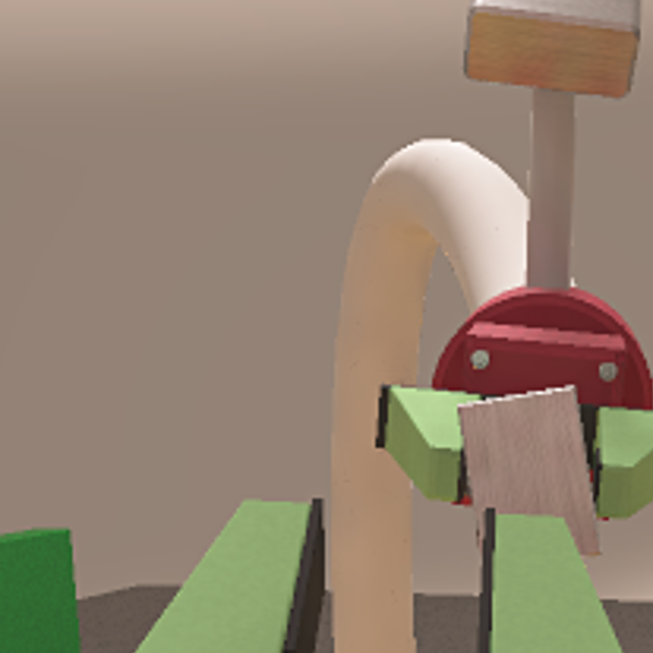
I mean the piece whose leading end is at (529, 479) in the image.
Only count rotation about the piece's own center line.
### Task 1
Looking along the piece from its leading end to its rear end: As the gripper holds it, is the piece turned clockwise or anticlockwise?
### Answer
Anticlockwise
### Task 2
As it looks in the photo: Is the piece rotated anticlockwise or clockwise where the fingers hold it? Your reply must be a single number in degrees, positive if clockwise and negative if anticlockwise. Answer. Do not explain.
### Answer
-15
